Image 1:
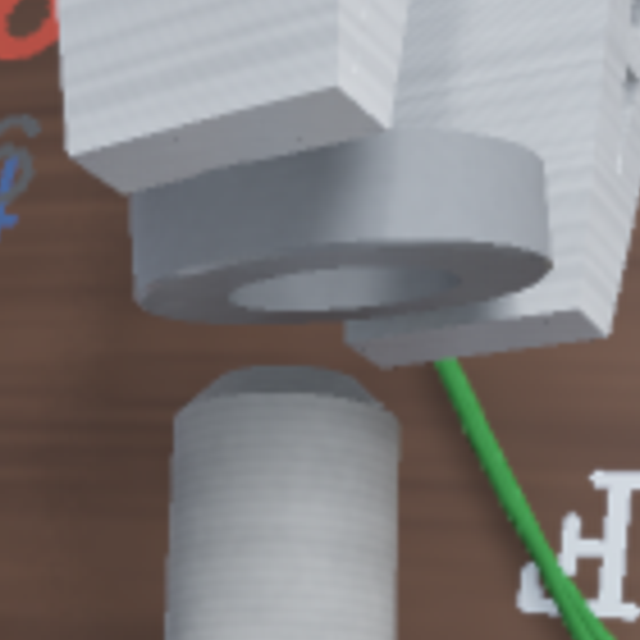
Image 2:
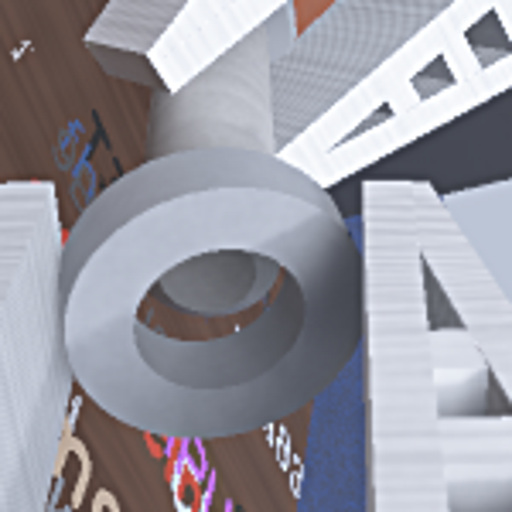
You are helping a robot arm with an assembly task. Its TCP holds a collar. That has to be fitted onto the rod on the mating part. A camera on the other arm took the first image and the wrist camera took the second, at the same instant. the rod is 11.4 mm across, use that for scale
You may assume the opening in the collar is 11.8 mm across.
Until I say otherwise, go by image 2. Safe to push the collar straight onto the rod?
No. Tilt the collar's tail end 12° to the left, pivoting on its leading end. Shift the collar 3.2 mm away from the viewer. Then push it straight on.
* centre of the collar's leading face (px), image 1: (344, 289)
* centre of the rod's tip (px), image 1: (288, 386)
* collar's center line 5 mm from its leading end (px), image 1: (337, 194)
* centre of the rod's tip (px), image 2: (207, 273)
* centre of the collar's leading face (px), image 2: (204, 275)
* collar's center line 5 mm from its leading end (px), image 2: (218, 317)
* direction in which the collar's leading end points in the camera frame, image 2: [-0.30, -0.45, 0.84]
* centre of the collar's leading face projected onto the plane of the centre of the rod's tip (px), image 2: (205, 238)
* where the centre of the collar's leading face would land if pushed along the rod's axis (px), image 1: (341, 377)
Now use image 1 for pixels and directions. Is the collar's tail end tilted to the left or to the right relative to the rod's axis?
left
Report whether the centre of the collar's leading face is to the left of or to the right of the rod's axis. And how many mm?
2.6 mm right
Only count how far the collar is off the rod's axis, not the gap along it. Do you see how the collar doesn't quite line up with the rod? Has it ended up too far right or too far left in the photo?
It's ended up too far right.
